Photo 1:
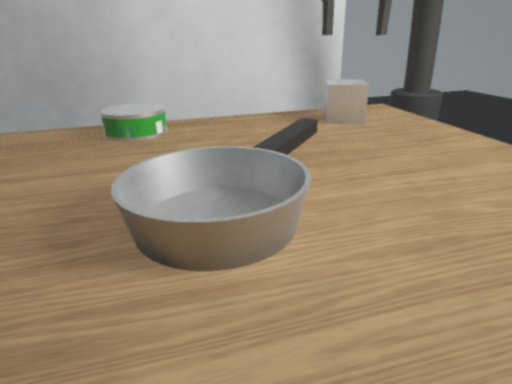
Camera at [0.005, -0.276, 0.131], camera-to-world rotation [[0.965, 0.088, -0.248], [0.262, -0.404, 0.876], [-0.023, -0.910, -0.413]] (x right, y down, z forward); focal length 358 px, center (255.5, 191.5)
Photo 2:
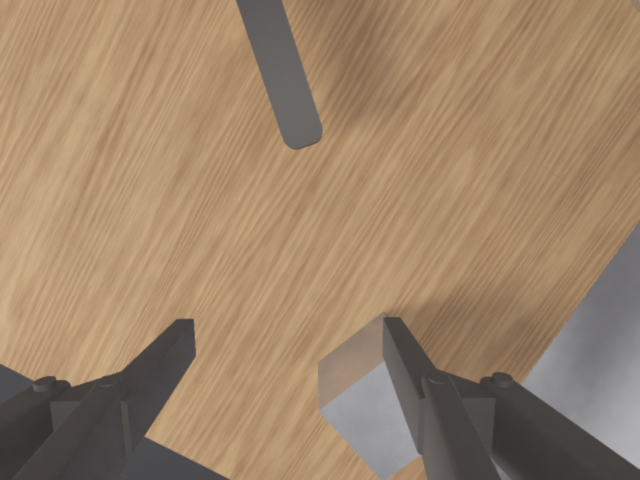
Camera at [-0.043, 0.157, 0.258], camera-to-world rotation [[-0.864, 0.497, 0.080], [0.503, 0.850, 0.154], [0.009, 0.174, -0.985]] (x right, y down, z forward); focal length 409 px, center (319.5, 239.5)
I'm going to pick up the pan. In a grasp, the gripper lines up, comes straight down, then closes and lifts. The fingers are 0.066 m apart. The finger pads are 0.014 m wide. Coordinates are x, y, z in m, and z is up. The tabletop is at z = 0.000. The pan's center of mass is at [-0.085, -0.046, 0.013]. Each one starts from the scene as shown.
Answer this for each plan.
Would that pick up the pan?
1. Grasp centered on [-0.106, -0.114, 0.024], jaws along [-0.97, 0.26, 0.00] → No
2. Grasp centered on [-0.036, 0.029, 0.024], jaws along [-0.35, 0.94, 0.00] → No
